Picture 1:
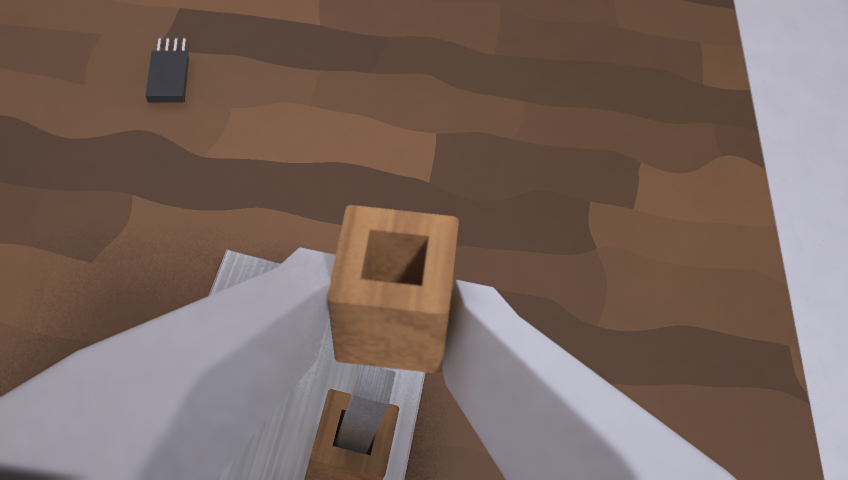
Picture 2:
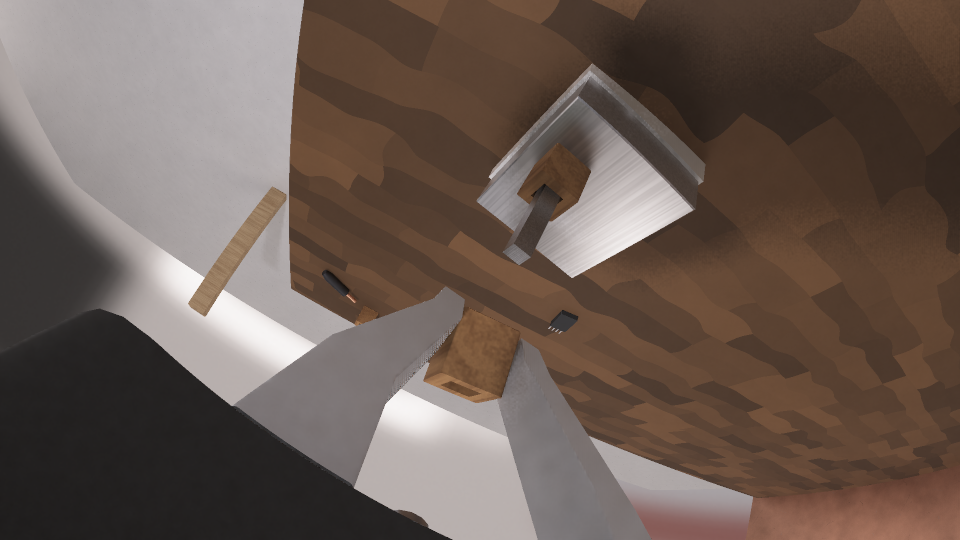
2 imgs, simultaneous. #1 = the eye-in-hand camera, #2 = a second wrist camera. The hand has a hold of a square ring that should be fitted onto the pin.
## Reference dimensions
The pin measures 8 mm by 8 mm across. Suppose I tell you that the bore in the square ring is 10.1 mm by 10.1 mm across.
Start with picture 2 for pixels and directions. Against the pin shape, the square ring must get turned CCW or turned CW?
CW
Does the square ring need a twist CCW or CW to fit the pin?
It needs a 4° twist CW.
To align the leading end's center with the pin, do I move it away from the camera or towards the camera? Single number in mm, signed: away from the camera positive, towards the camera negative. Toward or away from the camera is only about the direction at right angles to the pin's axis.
0.4
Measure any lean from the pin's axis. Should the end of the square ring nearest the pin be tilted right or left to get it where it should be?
right
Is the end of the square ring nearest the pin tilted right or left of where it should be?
left
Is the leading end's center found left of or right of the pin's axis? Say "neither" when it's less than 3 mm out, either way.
neither
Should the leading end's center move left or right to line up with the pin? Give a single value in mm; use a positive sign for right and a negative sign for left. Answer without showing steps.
-1.2
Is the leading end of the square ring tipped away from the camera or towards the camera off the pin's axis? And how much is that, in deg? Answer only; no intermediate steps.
4° towards
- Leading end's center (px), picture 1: (394, 321)
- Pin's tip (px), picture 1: (375, 383)
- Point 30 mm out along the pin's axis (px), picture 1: (398, 325)
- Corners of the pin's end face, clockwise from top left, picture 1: (361, 363), (395, 372), (388, 404), (353, 395)
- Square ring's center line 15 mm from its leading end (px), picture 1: (395, 278)
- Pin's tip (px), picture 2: (516, 254)
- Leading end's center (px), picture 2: (481, 326)
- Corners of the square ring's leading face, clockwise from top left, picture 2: (444, 322), (465, 305), (522, 332), (495, 345)
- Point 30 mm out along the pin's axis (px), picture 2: (481, 319)
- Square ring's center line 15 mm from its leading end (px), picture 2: (467, 369)
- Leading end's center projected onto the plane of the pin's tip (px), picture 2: (519, 255)
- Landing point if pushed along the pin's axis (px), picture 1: (370, 385)
